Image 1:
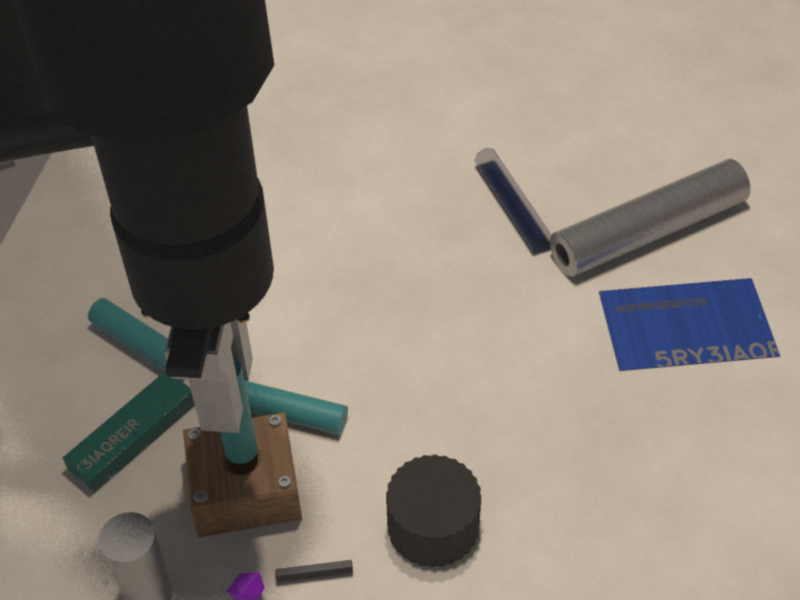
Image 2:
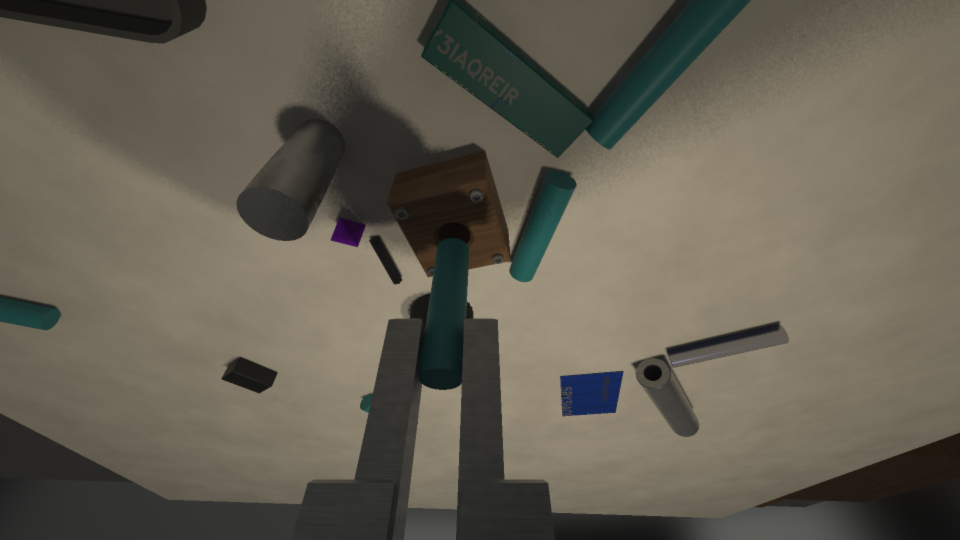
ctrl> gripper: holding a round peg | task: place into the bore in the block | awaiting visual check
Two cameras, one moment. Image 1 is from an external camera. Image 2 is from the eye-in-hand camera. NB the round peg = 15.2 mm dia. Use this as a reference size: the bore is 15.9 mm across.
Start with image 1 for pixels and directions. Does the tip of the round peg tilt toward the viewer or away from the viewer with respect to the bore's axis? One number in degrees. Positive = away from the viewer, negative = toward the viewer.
1
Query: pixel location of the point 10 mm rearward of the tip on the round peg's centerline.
[238, 438]
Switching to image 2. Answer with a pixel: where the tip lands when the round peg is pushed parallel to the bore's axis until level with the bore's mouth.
[454, 239]
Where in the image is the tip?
[453, 250]
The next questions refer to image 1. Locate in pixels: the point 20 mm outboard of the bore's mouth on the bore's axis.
[236, 435]
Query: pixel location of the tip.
[241, 449]
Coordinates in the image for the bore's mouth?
[241, 458]
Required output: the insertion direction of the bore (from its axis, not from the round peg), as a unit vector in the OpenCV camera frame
[0.01, 0.63, 0.78]
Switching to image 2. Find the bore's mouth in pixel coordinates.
[453, 237]
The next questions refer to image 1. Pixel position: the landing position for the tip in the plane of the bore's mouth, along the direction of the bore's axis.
[243, 458]
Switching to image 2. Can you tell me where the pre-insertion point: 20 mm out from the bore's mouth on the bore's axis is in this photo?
[451, 267]
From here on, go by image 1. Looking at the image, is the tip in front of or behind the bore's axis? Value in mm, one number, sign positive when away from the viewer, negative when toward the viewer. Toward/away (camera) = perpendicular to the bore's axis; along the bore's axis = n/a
-0.3
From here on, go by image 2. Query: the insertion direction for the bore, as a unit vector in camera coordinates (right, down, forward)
[0.00, -0.72, 0.70]
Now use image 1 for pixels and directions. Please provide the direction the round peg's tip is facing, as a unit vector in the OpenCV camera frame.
[0.01, 0.62, 0.78]
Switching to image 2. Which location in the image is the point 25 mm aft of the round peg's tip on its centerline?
[449, 291]
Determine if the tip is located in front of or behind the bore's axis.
behind
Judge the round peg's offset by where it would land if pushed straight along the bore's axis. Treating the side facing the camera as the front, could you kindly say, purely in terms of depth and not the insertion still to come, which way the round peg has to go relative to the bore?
Toward the front
